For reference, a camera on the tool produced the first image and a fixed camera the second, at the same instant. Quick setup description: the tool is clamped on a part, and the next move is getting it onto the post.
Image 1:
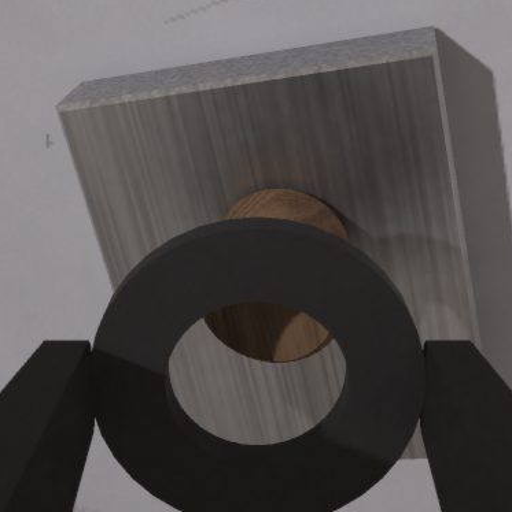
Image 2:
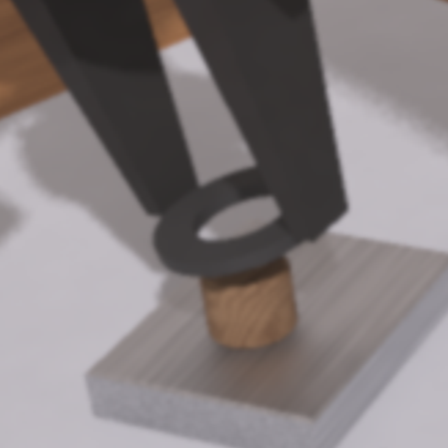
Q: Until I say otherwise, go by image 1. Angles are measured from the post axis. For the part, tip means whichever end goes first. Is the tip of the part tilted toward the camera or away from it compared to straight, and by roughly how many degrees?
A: Away from the camera, 9°
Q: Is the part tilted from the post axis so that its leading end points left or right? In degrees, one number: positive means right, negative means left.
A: -7
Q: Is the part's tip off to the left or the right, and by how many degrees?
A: The left, 7°
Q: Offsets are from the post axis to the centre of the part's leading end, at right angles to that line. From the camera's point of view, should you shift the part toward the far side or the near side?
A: The near side
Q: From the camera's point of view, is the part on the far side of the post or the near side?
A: The far side
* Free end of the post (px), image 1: [268, 306]
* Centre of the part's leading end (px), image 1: [257, 368]
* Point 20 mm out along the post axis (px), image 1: [246, 392]
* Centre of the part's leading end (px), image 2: [246, 224]
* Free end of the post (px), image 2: [243, 265]
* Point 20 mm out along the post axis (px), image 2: [233, 200]
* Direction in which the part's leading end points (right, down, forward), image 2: [0.25, 0.83, 0.49]
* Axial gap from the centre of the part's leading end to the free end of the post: 11.0 mm
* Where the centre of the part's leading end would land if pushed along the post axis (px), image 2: [252, 260]
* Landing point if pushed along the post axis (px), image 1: [268, 323]
